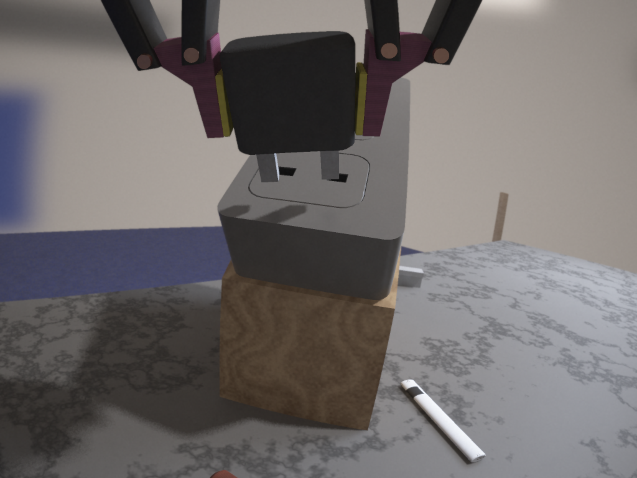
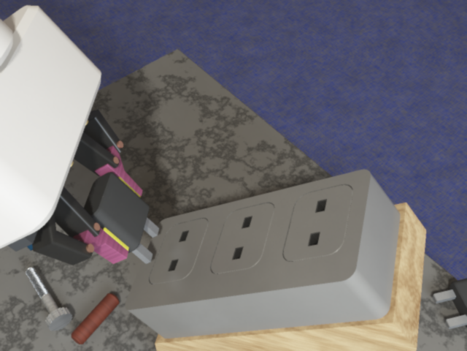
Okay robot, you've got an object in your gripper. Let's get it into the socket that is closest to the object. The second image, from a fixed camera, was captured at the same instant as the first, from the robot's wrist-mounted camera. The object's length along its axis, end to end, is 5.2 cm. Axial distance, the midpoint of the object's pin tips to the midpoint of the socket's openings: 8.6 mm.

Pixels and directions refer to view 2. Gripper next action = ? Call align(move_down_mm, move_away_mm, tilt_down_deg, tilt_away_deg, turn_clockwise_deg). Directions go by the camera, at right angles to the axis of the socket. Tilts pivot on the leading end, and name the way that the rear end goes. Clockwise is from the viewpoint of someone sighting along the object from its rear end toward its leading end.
align(-8.4, -12.2, 0, -3, 13)
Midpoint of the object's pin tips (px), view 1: (300,178)
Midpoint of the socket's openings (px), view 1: (310,174)
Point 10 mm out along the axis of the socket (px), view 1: (310,153)
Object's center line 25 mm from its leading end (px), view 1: (294,118)
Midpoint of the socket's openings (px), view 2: (178,250)
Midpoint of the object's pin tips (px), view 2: (153,246)
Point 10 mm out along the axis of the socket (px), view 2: (168,241)
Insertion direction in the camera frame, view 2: [0.58, 0.62, 0.53]
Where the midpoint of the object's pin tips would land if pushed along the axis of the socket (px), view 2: (161,253)
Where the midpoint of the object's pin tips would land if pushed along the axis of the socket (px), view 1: (301,196)

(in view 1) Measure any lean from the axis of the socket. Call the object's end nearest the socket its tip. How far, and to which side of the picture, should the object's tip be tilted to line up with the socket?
2° to the left

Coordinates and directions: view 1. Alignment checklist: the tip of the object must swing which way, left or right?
left

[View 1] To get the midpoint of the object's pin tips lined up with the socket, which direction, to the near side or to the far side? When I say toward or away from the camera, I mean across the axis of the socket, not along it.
Far side

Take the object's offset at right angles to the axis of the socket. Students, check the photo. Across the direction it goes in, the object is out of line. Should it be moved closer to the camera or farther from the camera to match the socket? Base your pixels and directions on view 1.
Farther
